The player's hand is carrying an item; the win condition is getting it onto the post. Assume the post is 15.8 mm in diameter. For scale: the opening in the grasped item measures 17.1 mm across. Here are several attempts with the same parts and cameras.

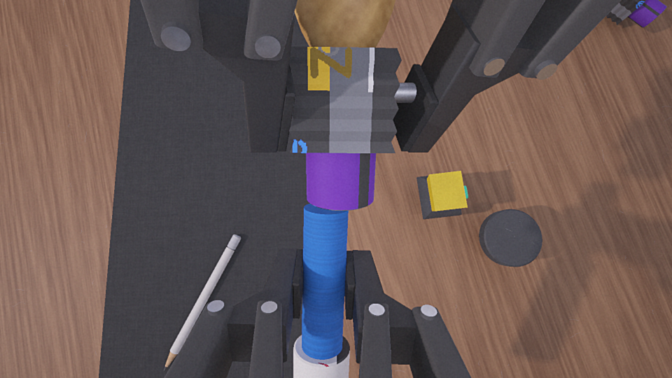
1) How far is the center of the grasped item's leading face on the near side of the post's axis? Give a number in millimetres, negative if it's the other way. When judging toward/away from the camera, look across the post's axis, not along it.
15
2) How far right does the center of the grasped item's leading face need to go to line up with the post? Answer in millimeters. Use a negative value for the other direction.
-4
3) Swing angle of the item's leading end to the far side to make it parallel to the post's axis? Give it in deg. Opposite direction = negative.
-6
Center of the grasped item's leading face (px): (340, 198)
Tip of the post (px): (326, 207)

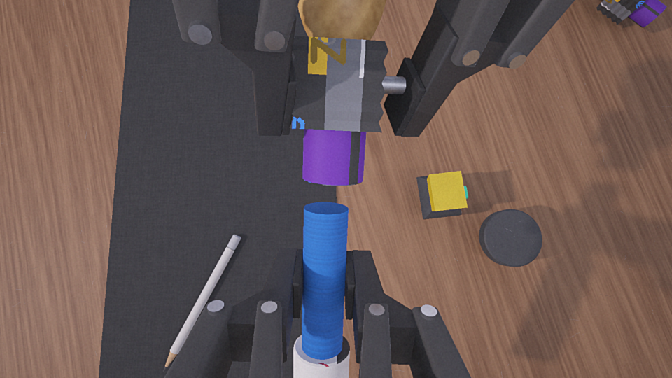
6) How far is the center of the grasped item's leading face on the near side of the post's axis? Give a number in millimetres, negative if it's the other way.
3
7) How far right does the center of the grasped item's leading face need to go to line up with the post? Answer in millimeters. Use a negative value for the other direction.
-2
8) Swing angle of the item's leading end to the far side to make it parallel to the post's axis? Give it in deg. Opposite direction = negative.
-1
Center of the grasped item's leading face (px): (332, 179)
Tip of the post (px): (326, 207)

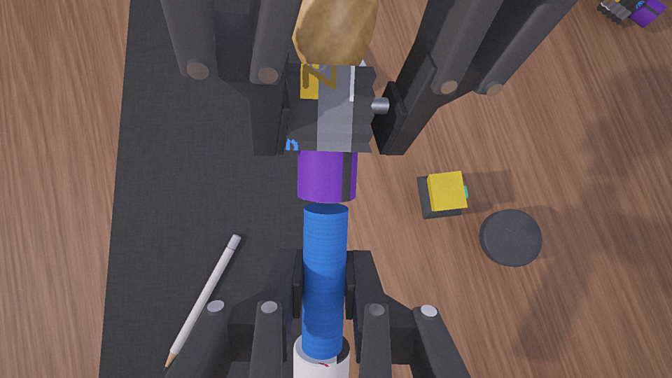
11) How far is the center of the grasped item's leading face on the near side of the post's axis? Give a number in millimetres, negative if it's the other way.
0
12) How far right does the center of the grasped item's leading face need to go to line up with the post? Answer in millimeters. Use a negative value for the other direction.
0
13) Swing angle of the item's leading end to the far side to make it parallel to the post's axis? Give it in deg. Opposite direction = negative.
0
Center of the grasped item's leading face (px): (326, 195)
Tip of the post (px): (326, 207)
